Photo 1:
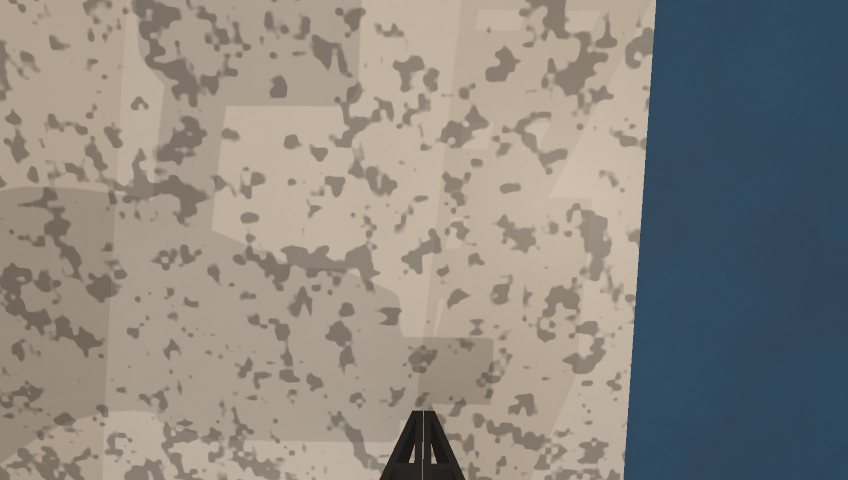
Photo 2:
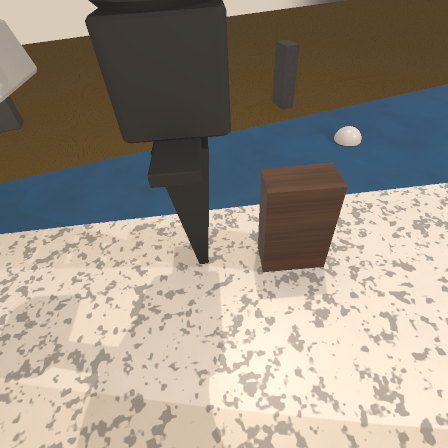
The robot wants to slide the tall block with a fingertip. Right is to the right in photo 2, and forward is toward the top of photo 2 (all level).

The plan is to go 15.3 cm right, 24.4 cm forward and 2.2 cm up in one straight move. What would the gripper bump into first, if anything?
Nothing
